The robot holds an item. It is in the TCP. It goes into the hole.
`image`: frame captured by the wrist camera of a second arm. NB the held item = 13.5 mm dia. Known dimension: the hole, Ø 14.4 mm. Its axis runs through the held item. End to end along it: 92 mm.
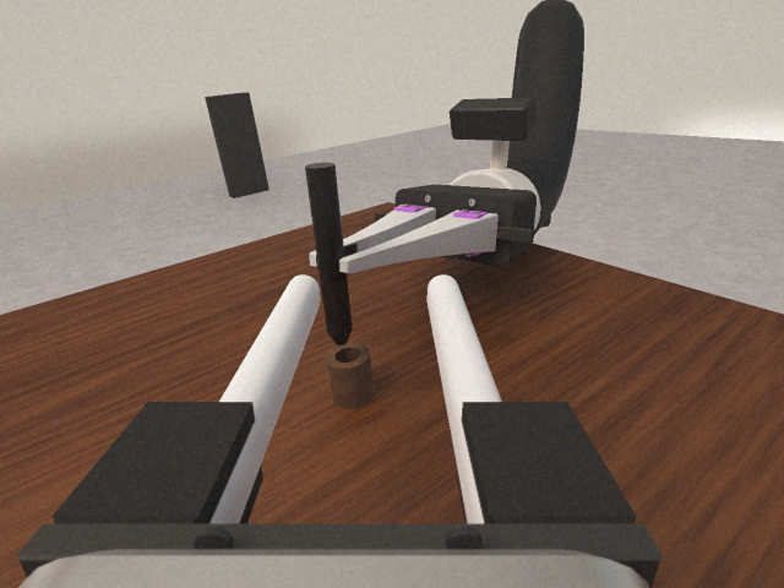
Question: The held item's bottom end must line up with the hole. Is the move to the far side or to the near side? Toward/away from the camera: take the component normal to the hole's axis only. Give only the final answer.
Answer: far side
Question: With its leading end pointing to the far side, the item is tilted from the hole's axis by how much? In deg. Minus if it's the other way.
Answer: -1
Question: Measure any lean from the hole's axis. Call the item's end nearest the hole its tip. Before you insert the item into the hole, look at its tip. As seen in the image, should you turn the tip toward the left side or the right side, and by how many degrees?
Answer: The right side, 2 degrees
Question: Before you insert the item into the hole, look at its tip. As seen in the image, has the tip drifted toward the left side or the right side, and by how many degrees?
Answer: The left side, 2 degrees
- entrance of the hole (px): (347, 355)
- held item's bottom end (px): (341, 342)
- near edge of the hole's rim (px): (348, 362)
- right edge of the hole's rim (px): (360, 352)
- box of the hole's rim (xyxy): [334, 347, 360, 362]
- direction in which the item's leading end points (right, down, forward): [0.05, 0.90, 0.44]
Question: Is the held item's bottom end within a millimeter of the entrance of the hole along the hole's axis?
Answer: no
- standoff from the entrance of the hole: 12 mm
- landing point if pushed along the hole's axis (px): (344, 361)
